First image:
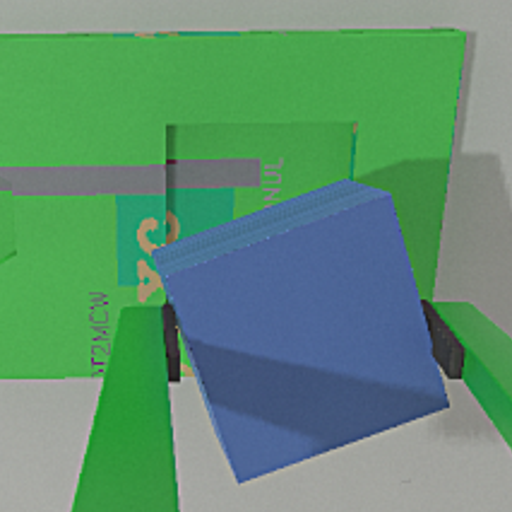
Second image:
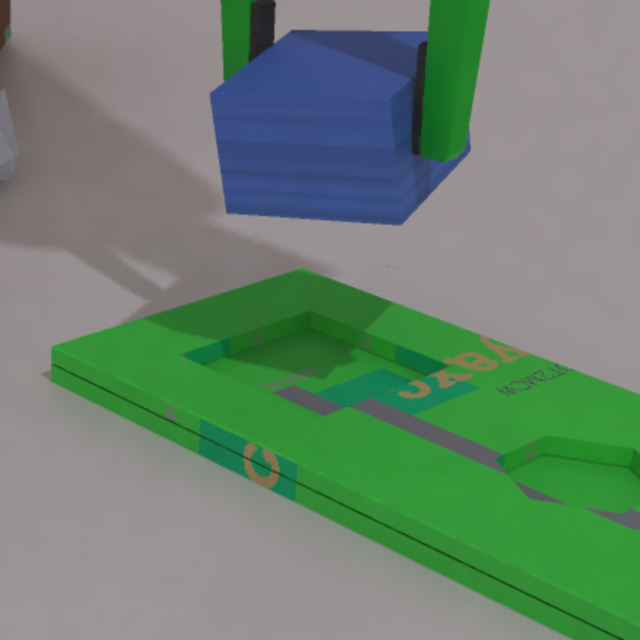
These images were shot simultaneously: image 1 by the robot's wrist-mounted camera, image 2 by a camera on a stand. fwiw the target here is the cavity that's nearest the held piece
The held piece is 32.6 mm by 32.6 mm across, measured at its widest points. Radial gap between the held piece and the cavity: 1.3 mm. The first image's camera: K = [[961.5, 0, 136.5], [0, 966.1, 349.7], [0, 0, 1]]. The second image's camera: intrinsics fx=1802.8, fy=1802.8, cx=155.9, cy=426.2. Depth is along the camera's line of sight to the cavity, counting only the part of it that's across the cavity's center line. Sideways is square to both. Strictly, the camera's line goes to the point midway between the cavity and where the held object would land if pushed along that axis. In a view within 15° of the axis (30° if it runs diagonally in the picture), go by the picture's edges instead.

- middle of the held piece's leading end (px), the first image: [277, 309]
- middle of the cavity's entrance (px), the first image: [257, 216]
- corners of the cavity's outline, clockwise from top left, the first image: [165, 124], [357, 121], [342, 300], [165, 303]
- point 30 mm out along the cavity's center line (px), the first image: [280, 271]
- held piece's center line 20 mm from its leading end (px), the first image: [308, 340]
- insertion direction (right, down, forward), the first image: [-0.01, -0.42, 0.91]
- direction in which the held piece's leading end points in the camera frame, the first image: [-0.08, -0.26, 0.96]
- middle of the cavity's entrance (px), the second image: [314, 360]
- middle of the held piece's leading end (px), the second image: [350, 182]
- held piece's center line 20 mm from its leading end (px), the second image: [338, 73]
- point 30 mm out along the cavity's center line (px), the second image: [325, 202]
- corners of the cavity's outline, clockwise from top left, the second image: [178, 354], [310, 310], [452, 366], [319, 417]
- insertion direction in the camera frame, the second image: [-0.03, 0.90, 0.42]
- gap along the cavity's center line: 32.8 mm
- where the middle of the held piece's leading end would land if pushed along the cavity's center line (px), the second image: [337, 353]
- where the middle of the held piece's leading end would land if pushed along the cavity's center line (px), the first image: [254, 243]
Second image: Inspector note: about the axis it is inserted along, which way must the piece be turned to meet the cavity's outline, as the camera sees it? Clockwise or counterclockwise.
clockwise
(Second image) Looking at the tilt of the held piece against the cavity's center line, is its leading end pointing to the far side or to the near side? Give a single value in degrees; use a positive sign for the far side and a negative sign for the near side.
5
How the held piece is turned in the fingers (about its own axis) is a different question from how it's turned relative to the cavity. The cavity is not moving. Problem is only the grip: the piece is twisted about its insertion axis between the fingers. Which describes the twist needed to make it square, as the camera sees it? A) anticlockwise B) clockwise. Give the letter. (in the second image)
B
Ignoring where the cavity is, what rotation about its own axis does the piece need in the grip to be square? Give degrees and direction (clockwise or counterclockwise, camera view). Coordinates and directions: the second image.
19° clockwise
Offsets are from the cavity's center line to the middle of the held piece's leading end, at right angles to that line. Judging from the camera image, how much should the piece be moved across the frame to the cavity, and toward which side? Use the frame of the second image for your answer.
4.0 mm toward the left
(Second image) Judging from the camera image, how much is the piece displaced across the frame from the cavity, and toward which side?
4.0 mm toward the right
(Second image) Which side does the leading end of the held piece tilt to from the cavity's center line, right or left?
right
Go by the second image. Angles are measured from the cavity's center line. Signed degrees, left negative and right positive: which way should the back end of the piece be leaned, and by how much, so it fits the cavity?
+10°
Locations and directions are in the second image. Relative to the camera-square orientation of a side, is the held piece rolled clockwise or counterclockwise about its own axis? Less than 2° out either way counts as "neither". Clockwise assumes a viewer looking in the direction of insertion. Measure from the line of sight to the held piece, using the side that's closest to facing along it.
clockwise
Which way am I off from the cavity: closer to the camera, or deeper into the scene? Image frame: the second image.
Deeper into the scene.
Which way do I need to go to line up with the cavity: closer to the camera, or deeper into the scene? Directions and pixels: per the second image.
Closer to the camera.
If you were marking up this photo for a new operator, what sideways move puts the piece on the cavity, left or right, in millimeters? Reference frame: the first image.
Right, 2.6 mm
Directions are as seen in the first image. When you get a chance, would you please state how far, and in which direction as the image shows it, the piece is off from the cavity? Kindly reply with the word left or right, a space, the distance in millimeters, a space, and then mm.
left 2.6 mm
